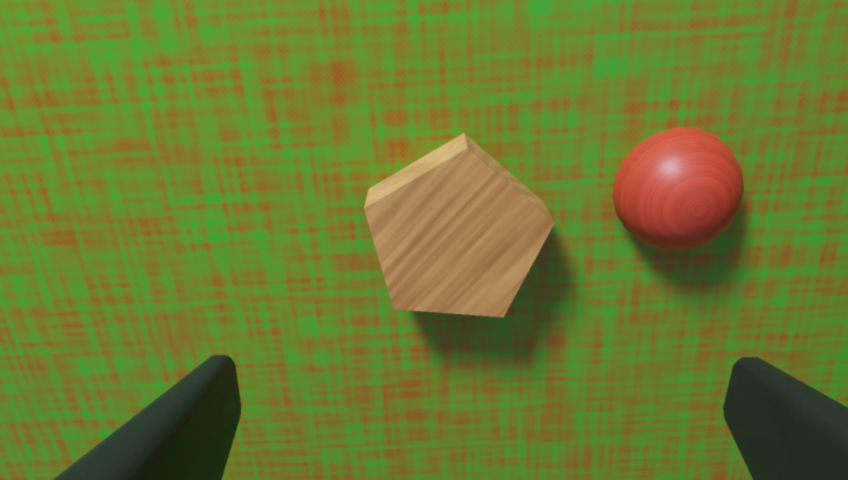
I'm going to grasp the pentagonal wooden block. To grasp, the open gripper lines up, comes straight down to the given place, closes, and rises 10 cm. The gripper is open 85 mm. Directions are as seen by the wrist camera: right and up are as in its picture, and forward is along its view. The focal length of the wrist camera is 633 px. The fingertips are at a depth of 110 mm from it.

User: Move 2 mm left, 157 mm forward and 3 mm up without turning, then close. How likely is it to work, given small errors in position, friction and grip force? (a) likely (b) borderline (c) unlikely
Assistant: a

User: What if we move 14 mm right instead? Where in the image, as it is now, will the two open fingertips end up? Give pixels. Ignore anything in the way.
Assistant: (316, 385) and (806, 386)

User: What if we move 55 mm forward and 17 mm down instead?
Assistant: (300, 400) and (626, 401)

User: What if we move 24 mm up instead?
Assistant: (238, 245) and (727, 247)

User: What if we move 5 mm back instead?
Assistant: (228, 393) and (743, 394)

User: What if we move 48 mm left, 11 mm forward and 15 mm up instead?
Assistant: (4, 294) and (448, 295)

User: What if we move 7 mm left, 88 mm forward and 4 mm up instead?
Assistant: (297, 308) and (569, 309)

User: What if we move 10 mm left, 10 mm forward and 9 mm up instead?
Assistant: (201, 324) and (649, 326)

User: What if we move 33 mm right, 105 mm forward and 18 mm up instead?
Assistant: (425, 261) and (676, 261)
